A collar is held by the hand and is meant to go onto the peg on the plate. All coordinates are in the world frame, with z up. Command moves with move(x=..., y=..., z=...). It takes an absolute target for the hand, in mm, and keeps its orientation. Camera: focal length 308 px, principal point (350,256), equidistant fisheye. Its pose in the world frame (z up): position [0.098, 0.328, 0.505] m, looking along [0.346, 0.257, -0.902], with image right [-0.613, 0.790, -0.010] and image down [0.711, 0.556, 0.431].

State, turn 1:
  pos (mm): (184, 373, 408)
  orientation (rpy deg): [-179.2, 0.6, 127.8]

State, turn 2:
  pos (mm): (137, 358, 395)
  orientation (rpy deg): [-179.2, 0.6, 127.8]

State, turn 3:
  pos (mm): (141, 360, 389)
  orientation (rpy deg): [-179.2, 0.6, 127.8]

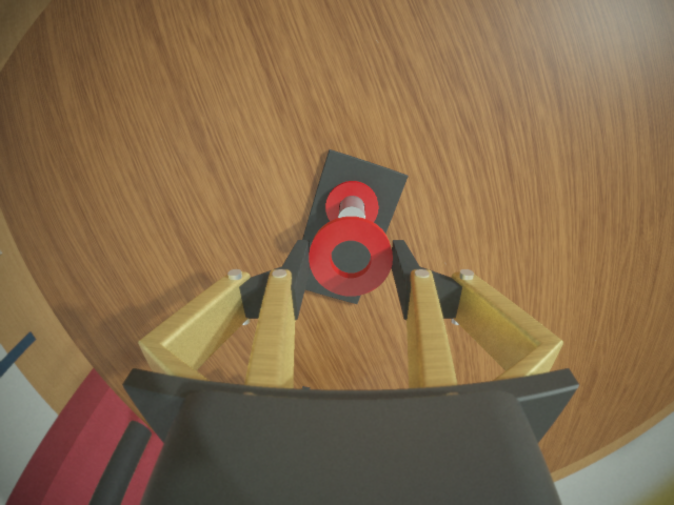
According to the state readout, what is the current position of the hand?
(141, 360, 389)
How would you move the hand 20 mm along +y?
move(x=141, y=380, z=389)
